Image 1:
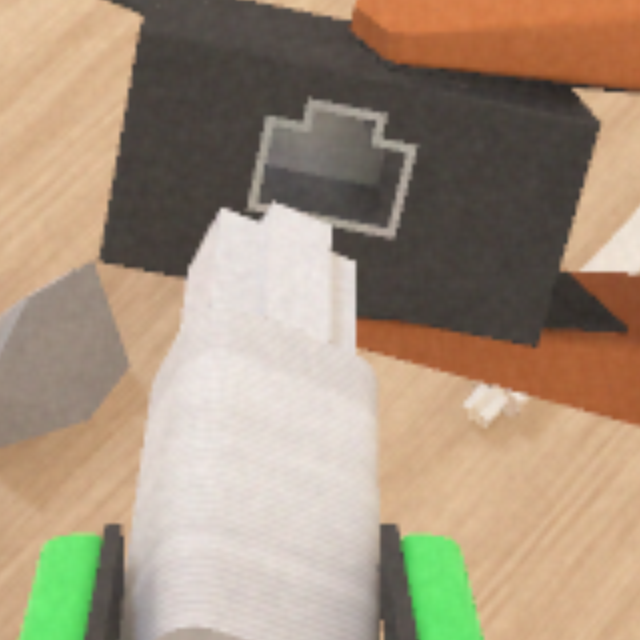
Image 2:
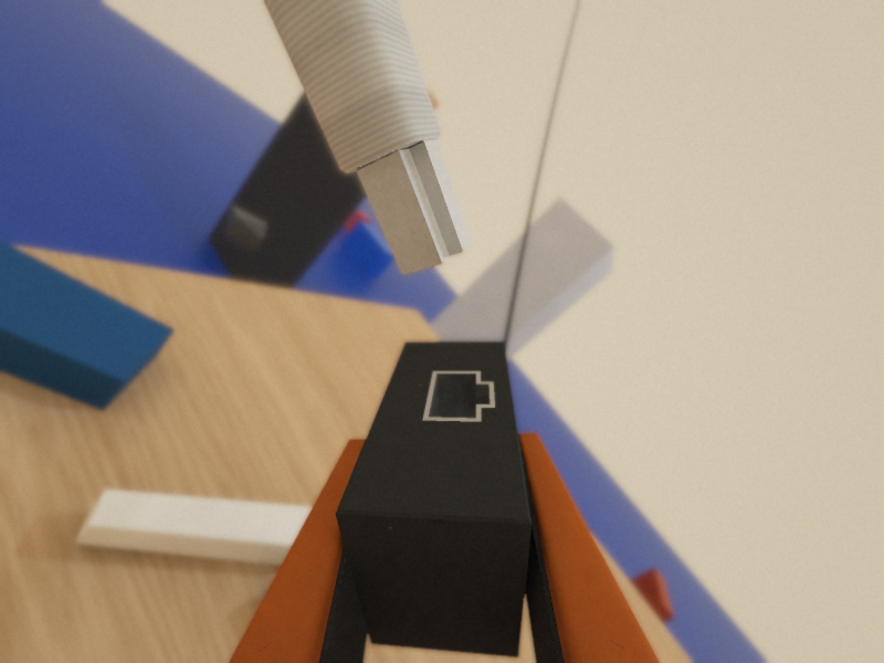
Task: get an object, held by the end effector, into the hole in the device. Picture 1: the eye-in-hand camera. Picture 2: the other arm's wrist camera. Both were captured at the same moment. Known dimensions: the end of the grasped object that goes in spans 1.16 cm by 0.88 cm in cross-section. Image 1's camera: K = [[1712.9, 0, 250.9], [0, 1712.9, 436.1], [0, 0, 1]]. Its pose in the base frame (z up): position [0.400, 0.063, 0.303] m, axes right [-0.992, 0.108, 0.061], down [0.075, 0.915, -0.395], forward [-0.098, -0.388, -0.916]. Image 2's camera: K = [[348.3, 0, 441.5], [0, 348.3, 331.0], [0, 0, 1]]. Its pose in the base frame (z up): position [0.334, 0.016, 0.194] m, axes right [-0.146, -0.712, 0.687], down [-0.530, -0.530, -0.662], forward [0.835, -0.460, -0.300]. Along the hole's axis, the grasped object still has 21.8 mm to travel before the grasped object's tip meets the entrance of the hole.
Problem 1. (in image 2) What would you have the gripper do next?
Tilt the object's rear end 18° right, pivoting on its tip. Turn it 13° counterclockwise, as seen from its rear end. Move the object 2 mm right and 5 mm closer to the camera. Then guide it straight in.

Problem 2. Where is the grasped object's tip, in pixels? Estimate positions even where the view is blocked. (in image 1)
[272, 264]

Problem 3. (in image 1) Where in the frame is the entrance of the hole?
[331, 177]

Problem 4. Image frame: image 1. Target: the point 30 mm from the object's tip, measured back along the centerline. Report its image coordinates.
[255, 527]

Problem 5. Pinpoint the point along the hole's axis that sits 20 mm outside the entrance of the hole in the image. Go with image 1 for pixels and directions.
[342, 240]

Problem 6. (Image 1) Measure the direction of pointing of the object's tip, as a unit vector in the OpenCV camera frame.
[0.05, -0.65, 0.76]

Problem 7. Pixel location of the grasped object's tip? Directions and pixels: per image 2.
[434, 257]

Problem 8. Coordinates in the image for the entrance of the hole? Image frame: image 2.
[454, 393]

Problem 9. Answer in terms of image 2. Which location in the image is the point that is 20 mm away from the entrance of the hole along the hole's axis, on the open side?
[449, 278]

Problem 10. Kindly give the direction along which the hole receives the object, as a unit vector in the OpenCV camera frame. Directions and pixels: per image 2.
[0.05, 0.90, 0.44]

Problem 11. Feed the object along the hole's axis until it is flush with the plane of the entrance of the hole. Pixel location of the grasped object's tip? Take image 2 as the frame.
[441, 376]

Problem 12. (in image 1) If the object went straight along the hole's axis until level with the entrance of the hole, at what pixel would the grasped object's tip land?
[269, 193]

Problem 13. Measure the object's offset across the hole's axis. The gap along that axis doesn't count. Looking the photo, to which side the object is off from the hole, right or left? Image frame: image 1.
Left
